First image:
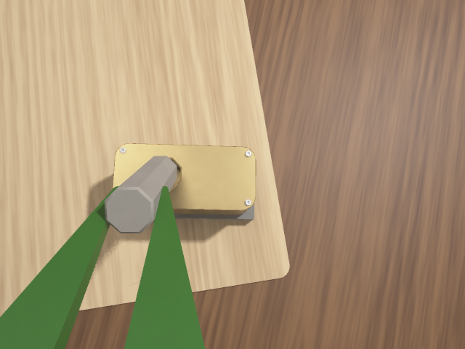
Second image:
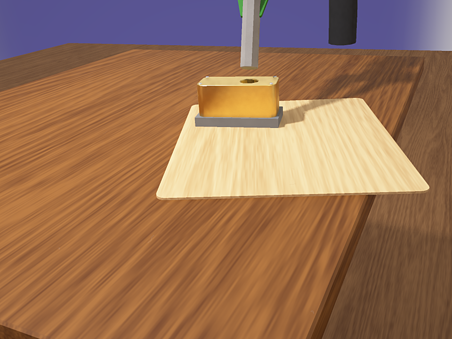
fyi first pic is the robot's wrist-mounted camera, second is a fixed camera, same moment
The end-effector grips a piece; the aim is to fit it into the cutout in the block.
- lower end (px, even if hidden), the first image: [161, 171]
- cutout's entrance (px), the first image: [164, 173]
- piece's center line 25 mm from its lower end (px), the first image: [154, 179]
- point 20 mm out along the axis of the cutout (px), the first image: [160, 168]
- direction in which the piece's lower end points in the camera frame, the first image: [-0.03, -0.19, 0.98]
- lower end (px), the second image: [249, 68]
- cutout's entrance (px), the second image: [249, 81]
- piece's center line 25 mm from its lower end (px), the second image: [250, 47]
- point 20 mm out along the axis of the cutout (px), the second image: [248, 64]
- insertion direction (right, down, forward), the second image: [0.06, 0.91, 0.41]
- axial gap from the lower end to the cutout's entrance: 15.4 mm
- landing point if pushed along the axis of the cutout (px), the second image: [249, 80]
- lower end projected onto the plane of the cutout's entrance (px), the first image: [164, 175]
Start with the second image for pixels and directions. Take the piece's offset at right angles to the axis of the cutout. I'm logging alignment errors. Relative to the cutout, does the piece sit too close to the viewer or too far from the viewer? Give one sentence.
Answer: It sits too far from the viewer.
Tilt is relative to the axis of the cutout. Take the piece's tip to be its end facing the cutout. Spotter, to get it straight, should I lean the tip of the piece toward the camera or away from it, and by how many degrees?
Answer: Away from the camera, 21°
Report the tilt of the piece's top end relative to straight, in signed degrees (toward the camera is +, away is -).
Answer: -21°
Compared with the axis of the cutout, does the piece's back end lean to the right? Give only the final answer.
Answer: yes
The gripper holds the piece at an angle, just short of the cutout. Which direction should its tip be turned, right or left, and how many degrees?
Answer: Right, 5 degrees
